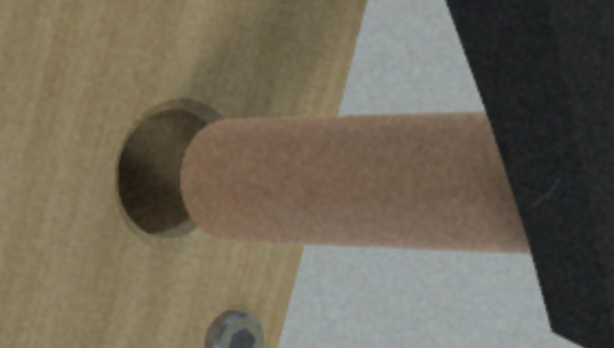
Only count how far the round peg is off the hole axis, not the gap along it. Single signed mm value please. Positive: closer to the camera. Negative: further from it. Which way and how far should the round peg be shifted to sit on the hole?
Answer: -0.6
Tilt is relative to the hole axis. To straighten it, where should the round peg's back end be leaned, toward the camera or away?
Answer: It should be leaned away from the camera.
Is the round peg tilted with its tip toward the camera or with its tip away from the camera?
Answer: It's tilted 5° with its tip away from the camera.
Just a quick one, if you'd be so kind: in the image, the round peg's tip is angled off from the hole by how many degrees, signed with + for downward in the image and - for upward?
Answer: +7°
